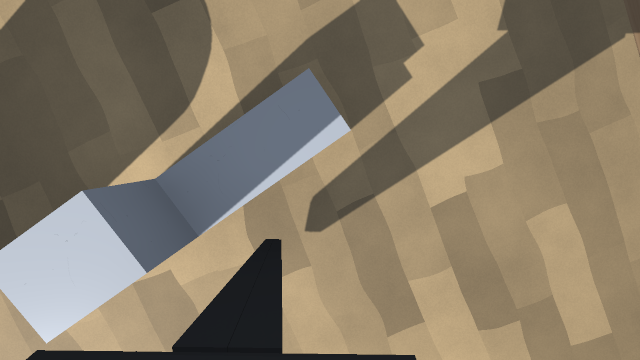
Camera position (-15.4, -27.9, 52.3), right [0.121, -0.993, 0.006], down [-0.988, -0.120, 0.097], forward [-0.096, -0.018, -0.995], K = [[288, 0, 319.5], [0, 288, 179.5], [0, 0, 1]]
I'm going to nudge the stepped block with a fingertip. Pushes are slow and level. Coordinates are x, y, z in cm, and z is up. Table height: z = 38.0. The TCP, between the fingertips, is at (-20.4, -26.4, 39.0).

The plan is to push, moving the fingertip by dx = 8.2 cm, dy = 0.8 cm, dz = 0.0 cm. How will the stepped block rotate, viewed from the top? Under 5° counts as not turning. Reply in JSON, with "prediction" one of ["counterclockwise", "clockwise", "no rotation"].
{"prediction": "counterclockwise"}

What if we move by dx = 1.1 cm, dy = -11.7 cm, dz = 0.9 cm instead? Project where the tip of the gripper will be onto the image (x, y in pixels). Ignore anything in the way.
(534, 267)
